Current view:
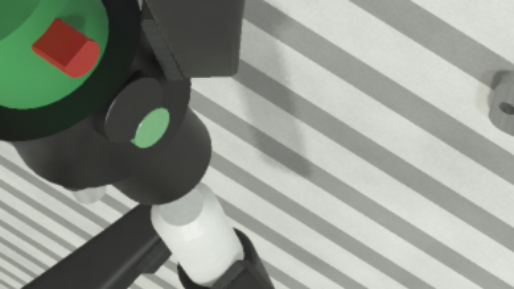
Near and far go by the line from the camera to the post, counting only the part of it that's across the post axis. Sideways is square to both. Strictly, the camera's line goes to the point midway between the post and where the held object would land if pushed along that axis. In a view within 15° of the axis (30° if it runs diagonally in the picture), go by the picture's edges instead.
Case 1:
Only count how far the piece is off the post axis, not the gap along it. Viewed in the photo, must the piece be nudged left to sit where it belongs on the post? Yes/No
Yes

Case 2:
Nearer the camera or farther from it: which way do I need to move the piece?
Nearer the camera.

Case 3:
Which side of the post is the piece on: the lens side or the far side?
the far side

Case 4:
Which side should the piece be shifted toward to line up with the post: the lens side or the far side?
the lens side

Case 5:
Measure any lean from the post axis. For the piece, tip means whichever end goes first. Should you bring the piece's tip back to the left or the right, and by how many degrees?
The left, 8.0°

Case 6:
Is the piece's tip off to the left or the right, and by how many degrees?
The right, 8.0°
